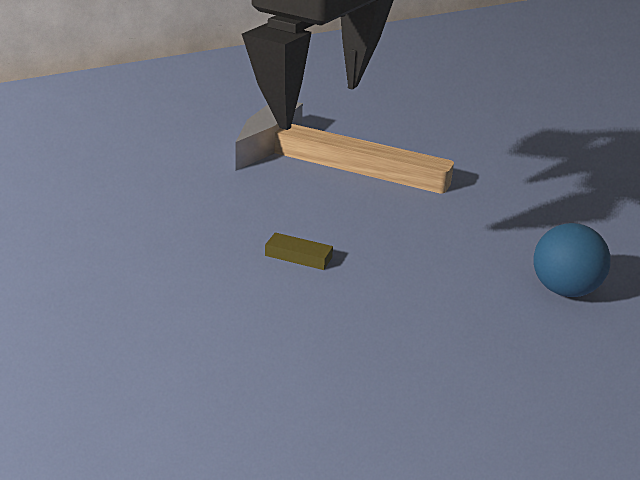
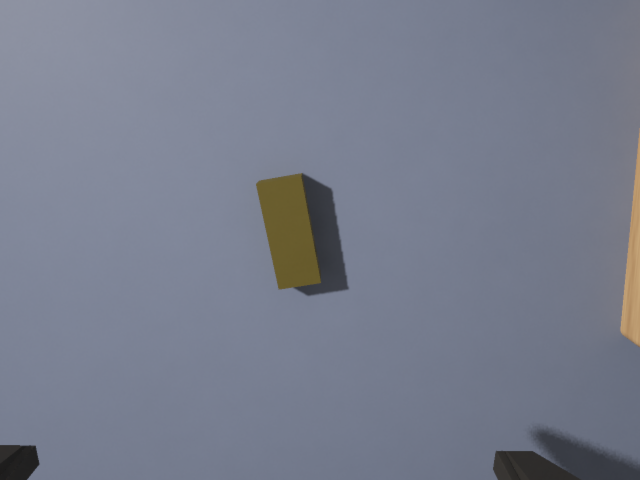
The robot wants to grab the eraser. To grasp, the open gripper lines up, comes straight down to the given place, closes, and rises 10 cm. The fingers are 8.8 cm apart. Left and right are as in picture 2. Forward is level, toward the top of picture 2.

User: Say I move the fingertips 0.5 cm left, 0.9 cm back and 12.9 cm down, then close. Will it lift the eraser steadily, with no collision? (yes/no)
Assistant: yes
